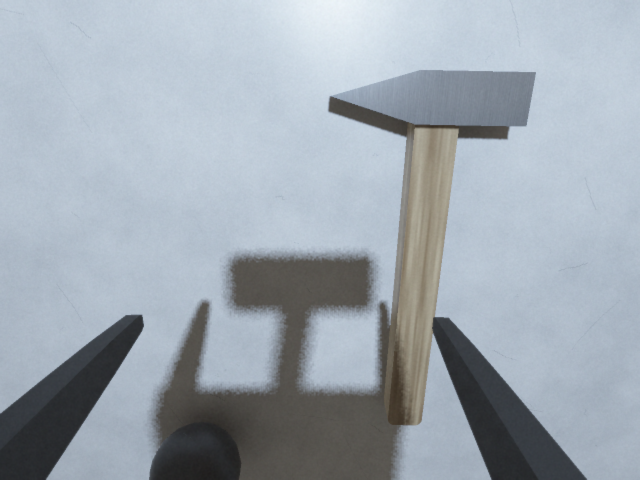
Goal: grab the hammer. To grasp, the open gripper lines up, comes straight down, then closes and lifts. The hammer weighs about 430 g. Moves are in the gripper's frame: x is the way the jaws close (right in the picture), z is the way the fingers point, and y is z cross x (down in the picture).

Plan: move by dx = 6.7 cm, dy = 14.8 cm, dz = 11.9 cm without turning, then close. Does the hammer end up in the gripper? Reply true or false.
false

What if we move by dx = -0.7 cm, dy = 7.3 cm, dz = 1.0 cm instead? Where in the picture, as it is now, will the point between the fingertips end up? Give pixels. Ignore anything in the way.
(275, 470)

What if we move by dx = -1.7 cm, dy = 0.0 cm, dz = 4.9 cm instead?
(257, 261)
